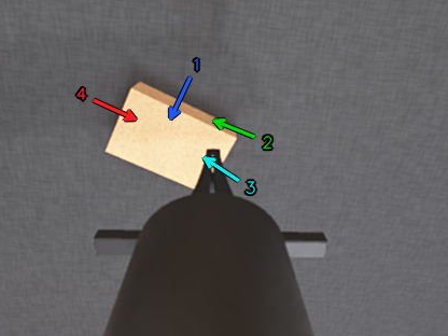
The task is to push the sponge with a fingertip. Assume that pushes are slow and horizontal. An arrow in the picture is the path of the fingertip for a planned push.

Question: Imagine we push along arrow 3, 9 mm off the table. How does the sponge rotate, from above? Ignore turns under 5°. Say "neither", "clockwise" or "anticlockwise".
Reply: neither
